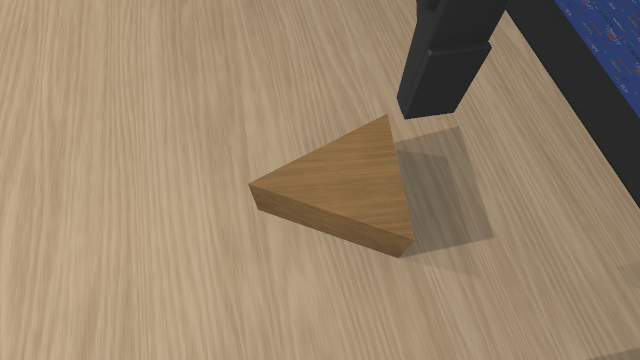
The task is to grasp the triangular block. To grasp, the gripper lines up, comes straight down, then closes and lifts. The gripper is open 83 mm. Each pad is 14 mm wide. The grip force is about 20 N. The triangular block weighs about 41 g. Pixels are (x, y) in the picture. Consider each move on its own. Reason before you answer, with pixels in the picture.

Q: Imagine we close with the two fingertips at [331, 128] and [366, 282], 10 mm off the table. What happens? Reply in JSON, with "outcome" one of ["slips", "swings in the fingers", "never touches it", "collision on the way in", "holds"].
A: Way in: clear.
The fingers overlap it by 22 mm from their tips.
Width at the pads: 48 mm
Once gripped, the pads press on it about 25° from head-on.
Weight: about 41 g
Center of mass: [347, 190], 1 mm horizontally from the middle of where it's gripped
The pads can hold that.
Answer: {"outcome": "holds"}

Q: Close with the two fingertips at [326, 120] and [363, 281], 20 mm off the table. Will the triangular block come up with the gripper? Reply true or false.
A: Way in: clear.
The fingers overlap it by 12 mm from their tips.
Width at the pads: 45 mm
Once gripped, the pads press on it about 25° from head-on.
Weight: about 41 g
Center of mass: [347, 190], 3 mm horizontally from the middle of where it's gripped
The pads can hold that.
Answer: true
